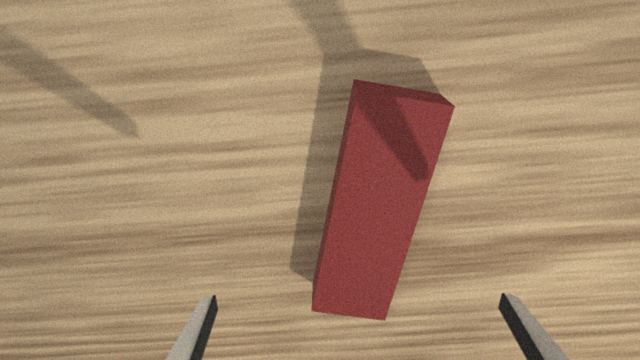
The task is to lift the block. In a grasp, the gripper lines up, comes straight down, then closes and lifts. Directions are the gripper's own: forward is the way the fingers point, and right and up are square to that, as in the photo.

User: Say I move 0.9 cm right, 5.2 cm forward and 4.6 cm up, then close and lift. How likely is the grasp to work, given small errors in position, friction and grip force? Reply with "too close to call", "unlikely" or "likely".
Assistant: likely

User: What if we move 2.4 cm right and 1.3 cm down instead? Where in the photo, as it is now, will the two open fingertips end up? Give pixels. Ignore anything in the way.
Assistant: (294, 330) and (565, 328)

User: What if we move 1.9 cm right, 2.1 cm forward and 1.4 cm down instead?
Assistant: (284, 289) and (519, 288)

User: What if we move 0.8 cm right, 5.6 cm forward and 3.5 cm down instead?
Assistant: (271, 272) and (455, 271)

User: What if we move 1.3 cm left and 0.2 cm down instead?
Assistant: (177, 306) and (457, 305)

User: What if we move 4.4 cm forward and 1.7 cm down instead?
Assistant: (247, 260) and (451, 258)
